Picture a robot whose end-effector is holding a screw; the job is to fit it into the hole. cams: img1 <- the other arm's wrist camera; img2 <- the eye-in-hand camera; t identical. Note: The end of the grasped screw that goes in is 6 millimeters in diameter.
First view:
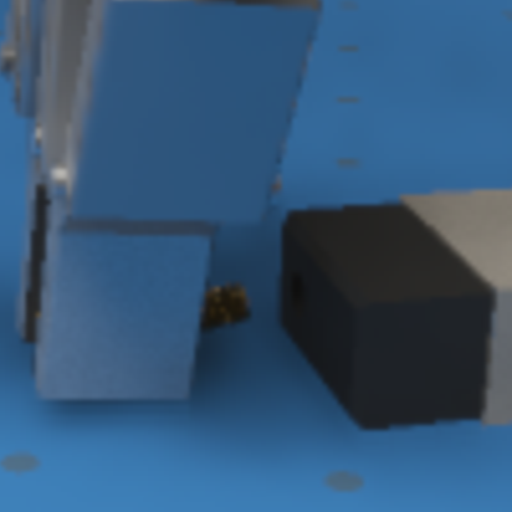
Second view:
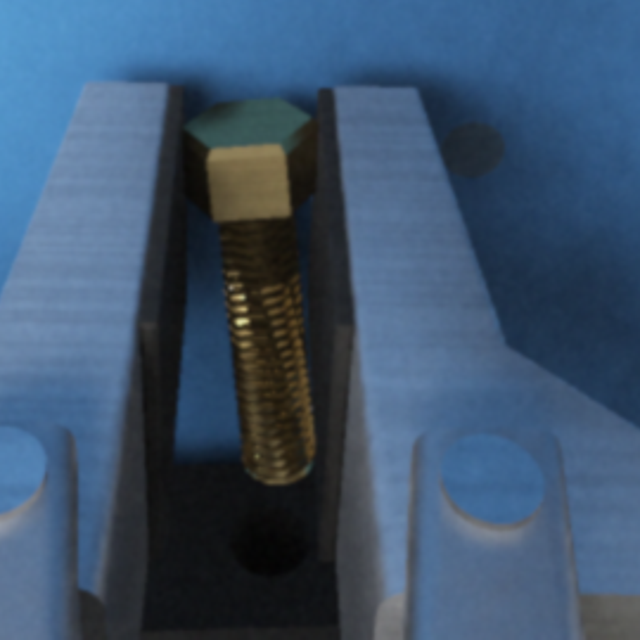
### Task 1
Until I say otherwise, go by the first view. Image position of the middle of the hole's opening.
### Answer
[297, 294]

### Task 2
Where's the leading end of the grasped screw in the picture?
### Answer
[243, 302]

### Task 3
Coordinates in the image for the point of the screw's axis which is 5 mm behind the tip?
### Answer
[209, 309]

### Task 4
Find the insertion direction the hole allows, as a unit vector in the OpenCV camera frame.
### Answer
[0.97, -0.10, 0.23]

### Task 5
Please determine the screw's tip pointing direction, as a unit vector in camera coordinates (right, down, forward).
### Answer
[0.95, -0.23, 0.23]

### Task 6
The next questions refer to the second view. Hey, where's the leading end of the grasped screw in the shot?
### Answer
[279, 459]

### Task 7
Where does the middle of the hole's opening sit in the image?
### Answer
[270, 540]

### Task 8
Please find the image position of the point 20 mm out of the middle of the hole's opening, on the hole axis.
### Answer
[263, 346]

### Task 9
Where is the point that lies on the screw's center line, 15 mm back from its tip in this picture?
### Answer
[263, 293]

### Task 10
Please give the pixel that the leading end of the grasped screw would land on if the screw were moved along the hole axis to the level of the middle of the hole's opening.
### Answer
[281, 530]

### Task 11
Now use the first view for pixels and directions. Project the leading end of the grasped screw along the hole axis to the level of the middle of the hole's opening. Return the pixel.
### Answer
[295, 297]

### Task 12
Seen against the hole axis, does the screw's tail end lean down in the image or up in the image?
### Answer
down

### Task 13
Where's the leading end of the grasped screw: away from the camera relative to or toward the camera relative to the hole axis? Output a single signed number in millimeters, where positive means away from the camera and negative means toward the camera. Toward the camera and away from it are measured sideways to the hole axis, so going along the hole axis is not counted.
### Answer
1.2

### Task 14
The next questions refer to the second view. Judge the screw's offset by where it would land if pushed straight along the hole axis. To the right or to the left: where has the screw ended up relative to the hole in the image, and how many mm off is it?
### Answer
To the right, 0.9 mm

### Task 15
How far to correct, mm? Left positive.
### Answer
0.9 mm

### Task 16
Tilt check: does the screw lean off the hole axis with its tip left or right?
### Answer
right

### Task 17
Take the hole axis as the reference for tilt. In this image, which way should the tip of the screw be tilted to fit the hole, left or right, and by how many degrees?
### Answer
Left, 3 degrees
